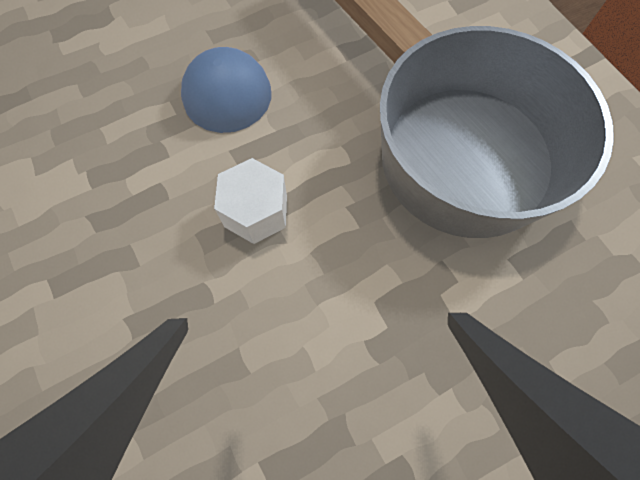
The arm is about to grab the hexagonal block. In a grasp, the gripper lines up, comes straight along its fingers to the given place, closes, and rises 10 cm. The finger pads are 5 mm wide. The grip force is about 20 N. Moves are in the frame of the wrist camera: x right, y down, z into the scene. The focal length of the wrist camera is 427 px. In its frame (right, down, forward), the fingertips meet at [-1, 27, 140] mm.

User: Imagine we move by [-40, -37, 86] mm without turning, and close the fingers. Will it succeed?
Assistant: No

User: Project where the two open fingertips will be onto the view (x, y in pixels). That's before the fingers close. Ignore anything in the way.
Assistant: [162, 220] and [323, 217]

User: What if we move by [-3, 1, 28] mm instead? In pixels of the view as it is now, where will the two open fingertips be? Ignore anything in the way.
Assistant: [202, 312] and [418, 307]

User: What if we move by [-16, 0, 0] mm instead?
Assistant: [138, 323] and [398, 318]

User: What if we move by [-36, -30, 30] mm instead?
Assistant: [121, 232] and [335, 228]

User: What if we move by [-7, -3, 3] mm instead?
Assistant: [169, 313] and [423, 308]
